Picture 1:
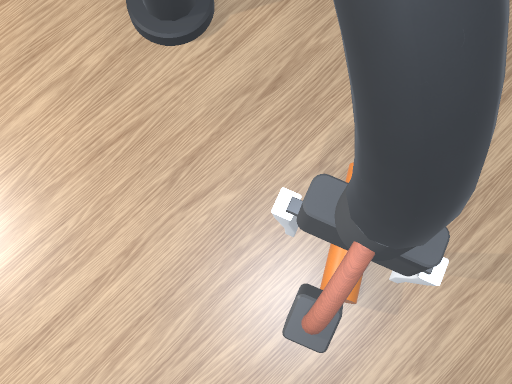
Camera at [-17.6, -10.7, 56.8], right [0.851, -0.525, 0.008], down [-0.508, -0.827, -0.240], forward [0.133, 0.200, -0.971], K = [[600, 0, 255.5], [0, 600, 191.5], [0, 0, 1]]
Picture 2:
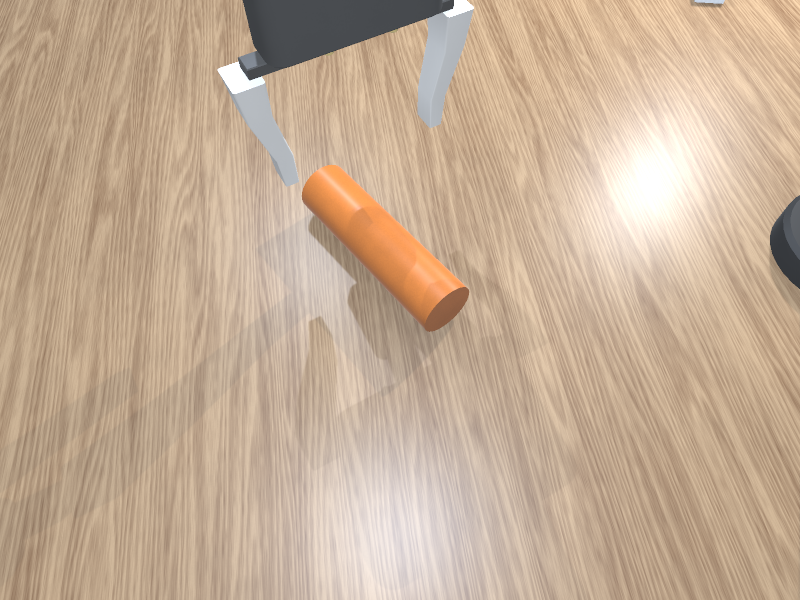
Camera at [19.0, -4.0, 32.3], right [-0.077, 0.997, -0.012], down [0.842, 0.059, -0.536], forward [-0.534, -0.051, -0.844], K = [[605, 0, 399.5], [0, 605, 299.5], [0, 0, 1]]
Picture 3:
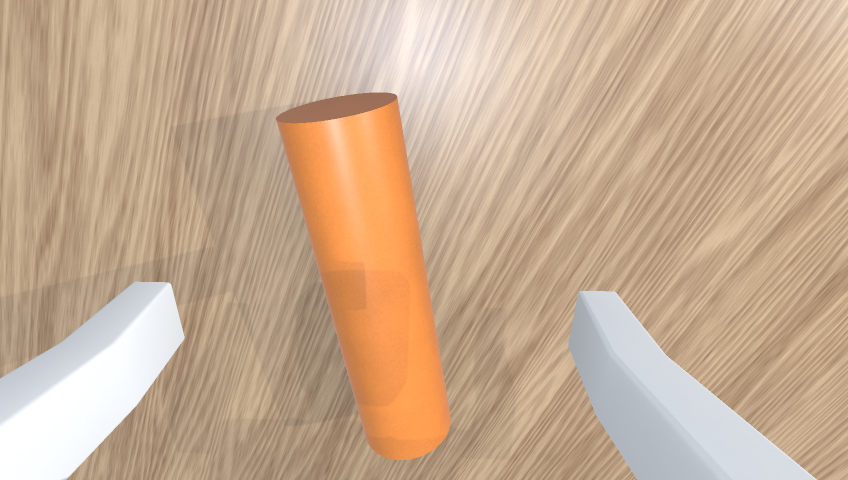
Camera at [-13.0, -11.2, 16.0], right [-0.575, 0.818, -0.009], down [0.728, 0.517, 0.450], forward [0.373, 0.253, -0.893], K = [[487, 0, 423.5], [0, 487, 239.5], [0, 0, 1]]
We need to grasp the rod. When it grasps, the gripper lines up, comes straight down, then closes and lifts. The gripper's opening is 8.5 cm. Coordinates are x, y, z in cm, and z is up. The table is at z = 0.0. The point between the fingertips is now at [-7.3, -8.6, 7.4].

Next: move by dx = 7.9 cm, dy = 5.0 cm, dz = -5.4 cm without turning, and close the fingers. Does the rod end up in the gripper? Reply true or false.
true

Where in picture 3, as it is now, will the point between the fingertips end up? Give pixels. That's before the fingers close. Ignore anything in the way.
[387, 427]

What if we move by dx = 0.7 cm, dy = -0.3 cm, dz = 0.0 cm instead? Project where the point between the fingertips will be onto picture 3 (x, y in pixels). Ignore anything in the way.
[347, 332]

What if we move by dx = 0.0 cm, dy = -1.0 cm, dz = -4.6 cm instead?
[363, 208]
